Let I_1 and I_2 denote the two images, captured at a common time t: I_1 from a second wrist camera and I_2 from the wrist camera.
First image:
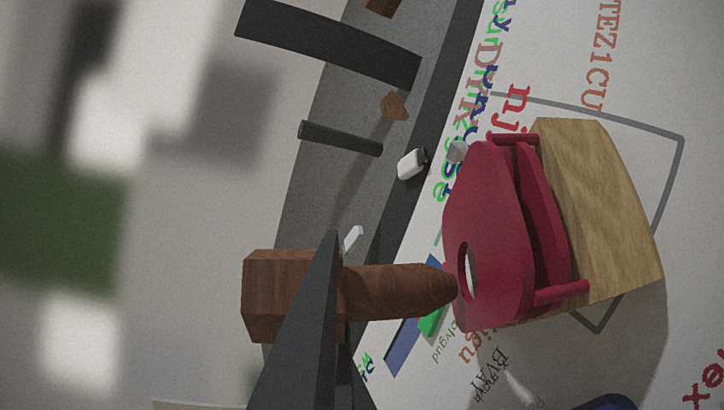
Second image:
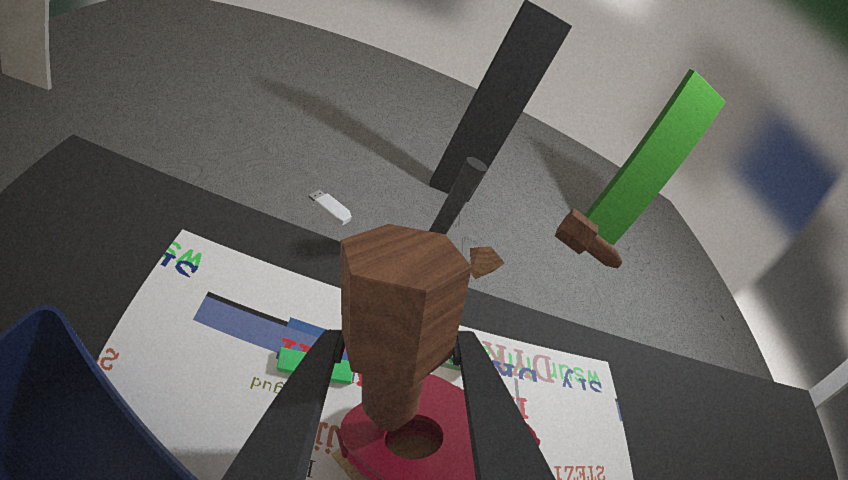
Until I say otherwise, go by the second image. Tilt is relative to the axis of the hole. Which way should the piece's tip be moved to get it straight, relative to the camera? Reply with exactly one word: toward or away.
toward
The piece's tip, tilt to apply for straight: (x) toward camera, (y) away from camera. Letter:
x
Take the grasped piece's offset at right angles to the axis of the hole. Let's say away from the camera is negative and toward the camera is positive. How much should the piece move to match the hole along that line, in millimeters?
+7.4 mm
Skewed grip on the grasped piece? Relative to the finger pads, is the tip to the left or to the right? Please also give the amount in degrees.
Left, 6°
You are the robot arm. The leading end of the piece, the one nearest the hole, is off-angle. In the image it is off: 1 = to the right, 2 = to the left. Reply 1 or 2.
2
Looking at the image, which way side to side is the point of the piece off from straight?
Left
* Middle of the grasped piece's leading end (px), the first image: (452, 286)
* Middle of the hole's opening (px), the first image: (466, 272)
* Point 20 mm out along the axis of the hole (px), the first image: (424, 277)
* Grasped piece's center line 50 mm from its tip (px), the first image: (351, 294)
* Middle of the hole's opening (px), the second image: (413, 435)
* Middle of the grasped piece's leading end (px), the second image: (388, 420)
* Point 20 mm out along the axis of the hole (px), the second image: (413, 409)
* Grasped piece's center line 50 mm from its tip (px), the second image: (394, 352)
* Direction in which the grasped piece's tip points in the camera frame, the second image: [-0.11, 0.89, 0.44]
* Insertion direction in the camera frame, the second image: [-0.01, 0.94, 0.35]
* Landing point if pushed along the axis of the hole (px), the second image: (389, 425)
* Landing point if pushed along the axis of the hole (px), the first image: (460, 285)
